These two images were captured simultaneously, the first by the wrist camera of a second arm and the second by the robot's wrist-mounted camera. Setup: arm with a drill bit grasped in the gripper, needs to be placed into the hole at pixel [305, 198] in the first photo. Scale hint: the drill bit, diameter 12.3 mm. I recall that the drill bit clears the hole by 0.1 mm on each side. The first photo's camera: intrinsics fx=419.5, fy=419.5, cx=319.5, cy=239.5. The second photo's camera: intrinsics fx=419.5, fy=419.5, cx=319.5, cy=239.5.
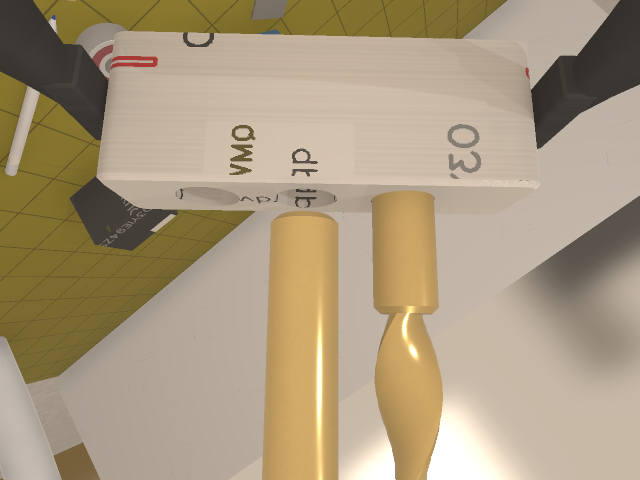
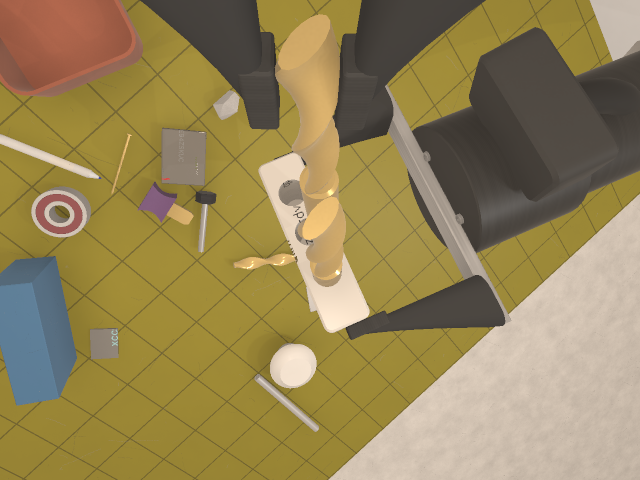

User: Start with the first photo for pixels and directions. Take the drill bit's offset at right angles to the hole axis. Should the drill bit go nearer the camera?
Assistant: No
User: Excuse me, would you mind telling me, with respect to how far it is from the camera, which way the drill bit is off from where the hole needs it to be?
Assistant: Too near the camera
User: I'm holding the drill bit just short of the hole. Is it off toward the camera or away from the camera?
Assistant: It's off toward the camera.
